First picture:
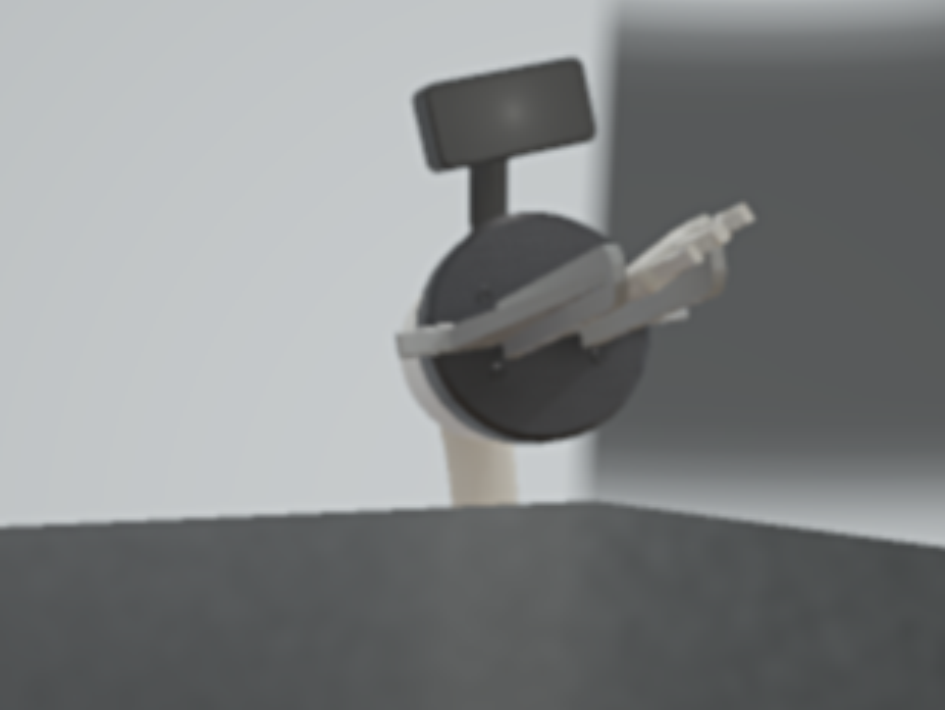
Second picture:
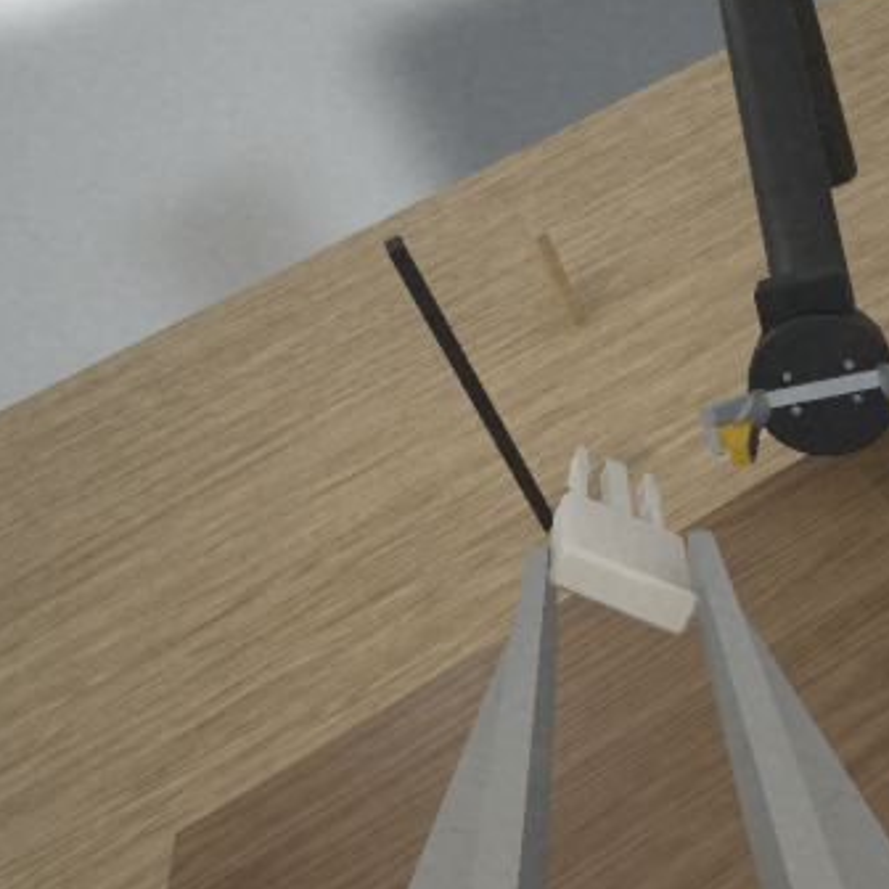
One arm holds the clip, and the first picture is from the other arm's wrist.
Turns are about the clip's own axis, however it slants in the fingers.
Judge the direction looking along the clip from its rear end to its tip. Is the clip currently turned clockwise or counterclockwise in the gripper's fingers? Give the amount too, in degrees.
Clockwise, 29°
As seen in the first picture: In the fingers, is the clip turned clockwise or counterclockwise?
Counterclockwise
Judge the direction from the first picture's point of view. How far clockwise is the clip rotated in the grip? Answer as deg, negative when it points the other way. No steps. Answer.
-29
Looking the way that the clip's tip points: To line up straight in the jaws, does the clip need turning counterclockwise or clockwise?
Counterclockwise
